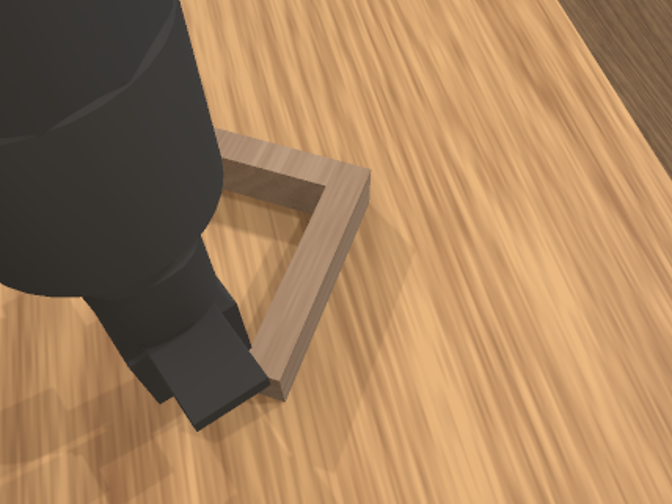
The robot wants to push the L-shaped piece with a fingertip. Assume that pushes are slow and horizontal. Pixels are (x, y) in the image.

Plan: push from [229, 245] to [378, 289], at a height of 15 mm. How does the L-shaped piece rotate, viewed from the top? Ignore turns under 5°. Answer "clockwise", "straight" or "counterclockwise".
counterclockwise
